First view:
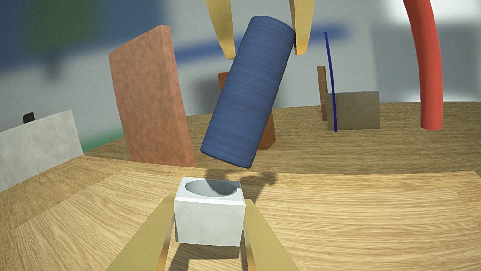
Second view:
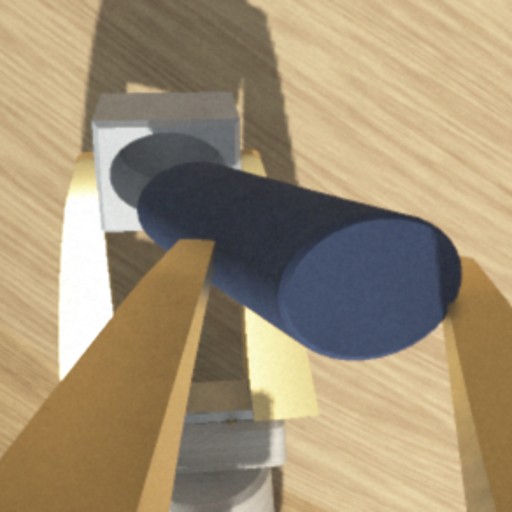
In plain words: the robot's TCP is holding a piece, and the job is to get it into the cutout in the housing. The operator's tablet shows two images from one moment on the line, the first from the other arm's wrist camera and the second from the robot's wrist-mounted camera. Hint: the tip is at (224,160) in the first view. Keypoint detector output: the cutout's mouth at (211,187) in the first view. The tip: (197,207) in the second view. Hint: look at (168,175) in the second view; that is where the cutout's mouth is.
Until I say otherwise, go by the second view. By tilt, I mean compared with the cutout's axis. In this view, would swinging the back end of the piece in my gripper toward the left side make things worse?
No
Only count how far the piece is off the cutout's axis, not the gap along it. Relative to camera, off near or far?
Far
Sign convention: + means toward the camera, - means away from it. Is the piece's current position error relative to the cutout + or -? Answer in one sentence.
The error is -.
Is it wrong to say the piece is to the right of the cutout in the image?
No
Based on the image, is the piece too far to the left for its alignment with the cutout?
No
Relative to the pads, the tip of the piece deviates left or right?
Left
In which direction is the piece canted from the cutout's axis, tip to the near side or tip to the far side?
Far side
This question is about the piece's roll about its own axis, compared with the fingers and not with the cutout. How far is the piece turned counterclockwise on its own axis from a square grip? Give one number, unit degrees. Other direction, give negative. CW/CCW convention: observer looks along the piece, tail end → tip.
6
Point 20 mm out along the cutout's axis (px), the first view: (212,164)
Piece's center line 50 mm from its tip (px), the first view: (247,98)
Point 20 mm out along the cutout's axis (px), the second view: (169,195)
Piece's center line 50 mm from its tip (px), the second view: (253,233)
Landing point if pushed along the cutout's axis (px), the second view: (194,181)
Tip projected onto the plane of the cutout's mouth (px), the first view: (222,189)
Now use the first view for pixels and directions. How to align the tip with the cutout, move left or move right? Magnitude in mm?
Left, 9.0 mm
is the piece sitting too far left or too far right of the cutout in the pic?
too far right
